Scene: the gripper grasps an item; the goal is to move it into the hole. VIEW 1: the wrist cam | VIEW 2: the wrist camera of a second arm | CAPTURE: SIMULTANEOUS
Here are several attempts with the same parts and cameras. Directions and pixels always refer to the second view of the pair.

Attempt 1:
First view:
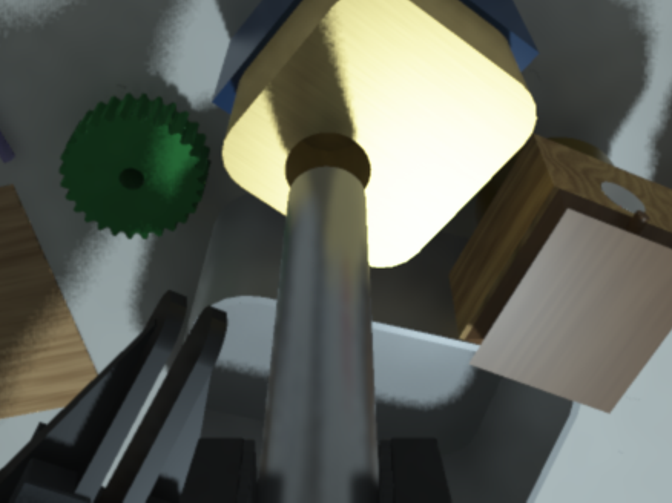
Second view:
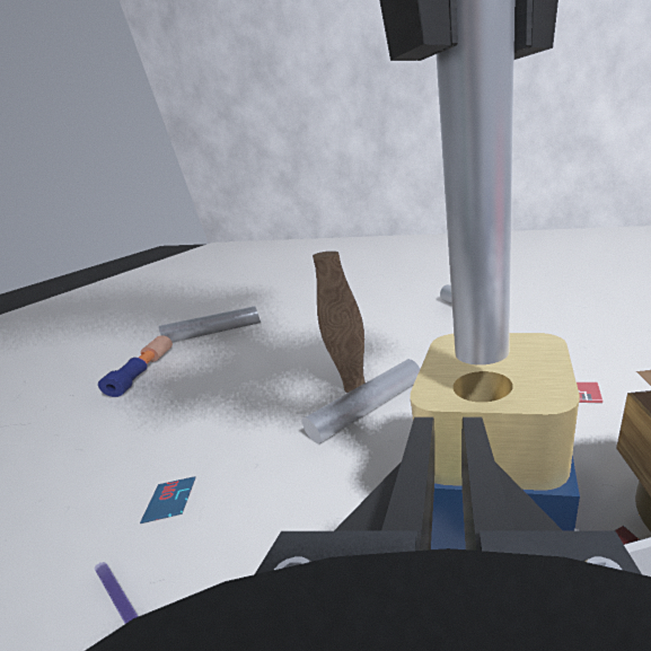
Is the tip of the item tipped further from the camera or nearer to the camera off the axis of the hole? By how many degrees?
0°
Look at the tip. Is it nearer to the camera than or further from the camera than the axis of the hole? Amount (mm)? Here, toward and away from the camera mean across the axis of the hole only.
0 mm
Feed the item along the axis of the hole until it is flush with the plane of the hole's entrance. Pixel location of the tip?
(482, 385)

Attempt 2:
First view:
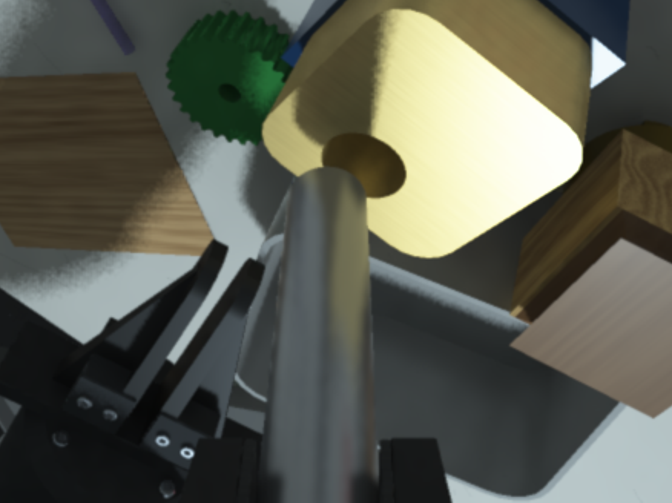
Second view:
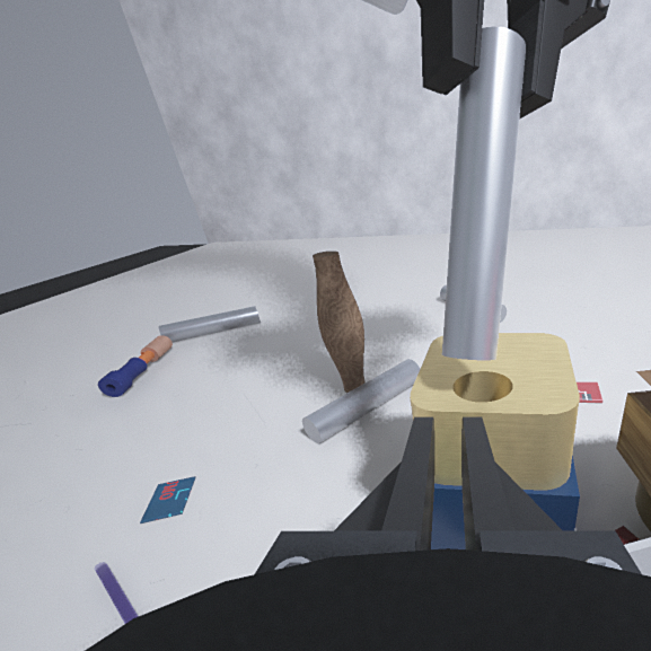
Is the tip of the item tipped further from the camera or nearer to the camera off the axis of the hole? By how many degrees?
Nearer, 21°
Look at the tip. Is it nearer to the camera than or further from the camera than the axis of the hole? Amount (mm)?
Nearer, 3 mm
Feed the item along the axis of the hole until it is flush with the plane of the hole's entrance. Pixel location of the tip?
(470, 389)

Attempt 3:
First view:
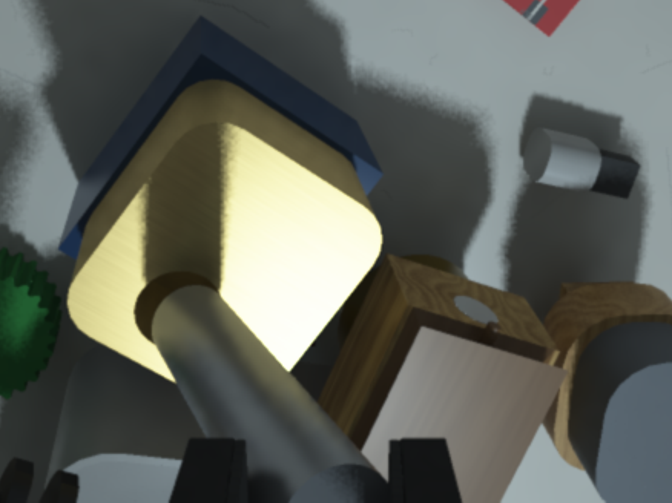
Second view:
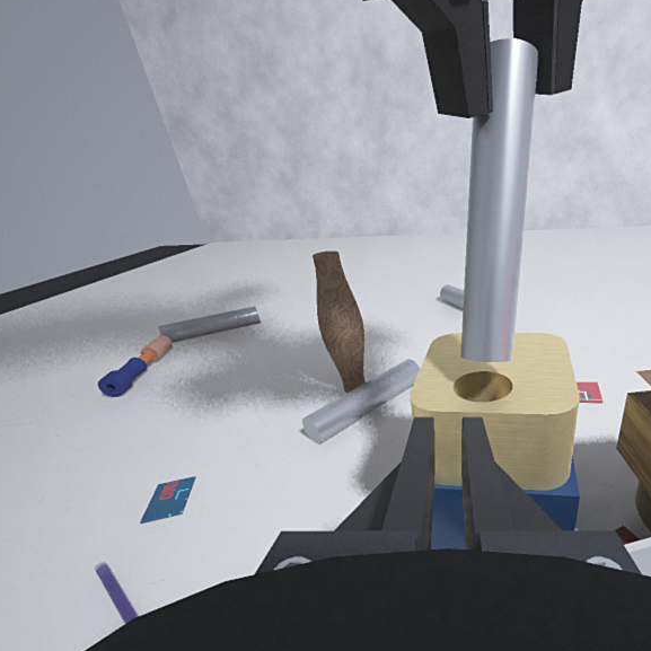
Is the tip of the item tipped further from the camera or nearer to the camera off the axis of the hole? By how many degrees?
Nearer, 18°
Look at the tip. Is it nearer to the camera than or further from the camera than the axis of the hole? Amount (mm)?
Further, 3 mm
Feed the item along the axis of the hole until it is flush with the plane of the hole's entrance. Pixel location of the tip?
(486, 381)

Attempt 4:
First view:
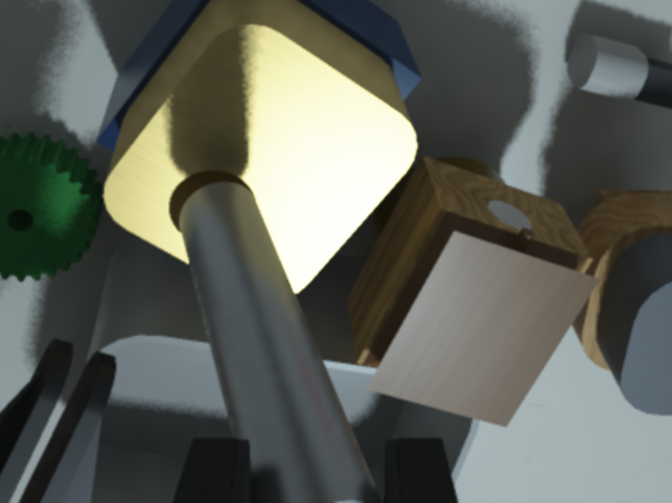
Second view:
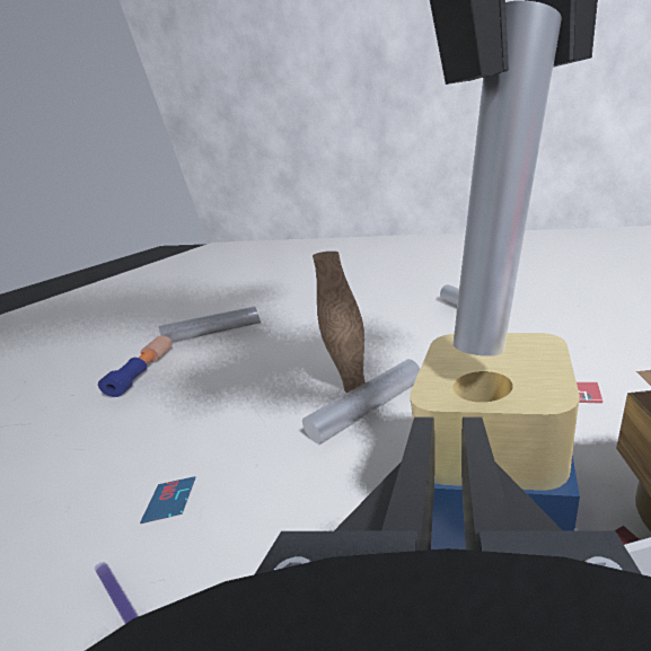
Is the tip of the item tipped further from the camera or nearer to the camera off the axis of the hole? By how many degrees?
Nearer, 7°
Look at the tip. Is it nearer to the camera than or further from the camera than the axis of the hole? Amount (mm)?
Further, 6 mm
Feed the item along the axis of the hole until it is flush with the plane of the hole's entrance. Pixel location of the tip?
(479, 377)

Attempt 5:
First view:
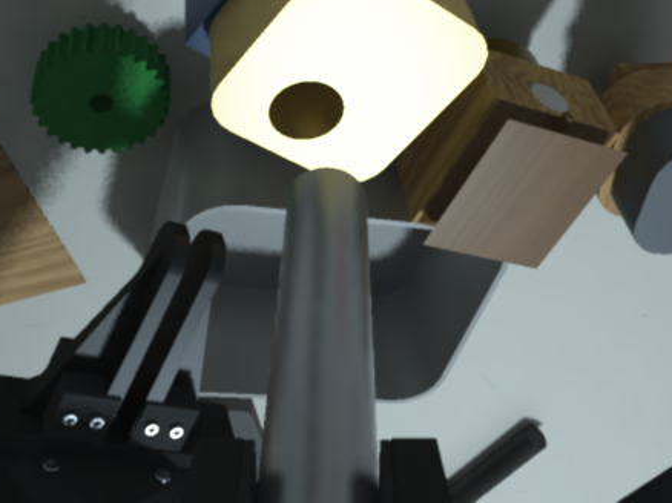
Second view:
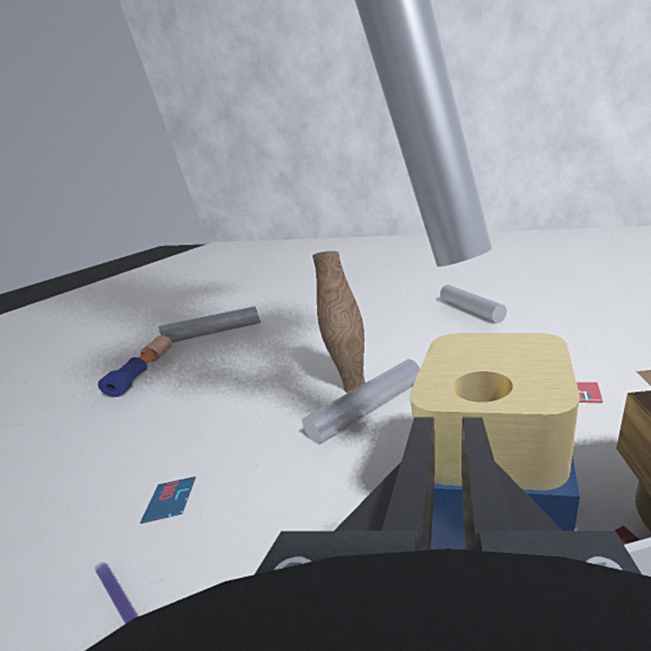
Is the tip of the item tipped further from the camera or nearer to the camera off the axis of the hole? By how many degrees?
Nearer, 6°
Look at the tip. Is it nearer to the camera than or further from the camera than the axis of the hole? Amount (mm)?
Further, 8 mm
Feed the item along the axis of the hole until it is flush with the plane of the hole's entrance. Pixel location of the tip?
(469, 376)
